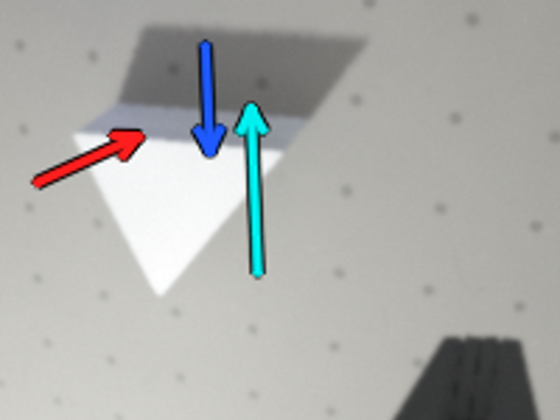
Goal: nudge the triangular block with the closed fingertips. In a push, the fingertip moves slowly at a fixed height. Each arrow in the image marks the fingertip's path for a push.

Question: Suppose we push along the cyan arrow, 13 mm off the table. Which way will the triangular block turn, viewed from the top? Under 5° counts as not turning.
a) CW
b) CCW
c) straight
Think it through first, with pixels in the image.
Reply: The push goes from (257, 272) to (251, 108).
In the image, it goes mostly up.
The center of mass is at (185, 177). Projected to the push's height, it's at (189, 173).
The push's line passes right of the center of mass.
Pushing up, right of the center of mass, turns it counterclockwise.
Answer: b
